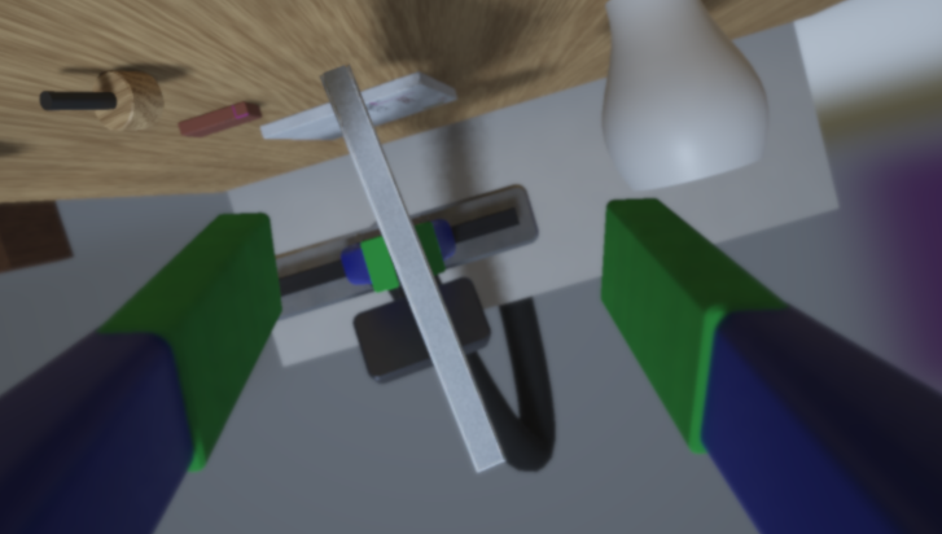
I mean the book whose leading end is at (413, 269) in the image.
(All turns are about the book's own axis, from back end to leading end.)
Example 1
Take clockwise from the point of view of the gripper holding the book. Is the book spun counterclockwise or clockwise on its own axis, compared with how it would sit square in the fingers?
Clockwise

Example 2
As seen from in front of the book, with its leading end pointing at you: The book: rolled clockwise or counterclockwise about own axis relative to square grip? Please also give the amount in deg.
Counterclockwise, 5 degrees

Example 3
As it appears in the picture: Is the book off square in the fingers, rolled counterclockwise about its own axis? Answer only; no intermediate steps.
Yes
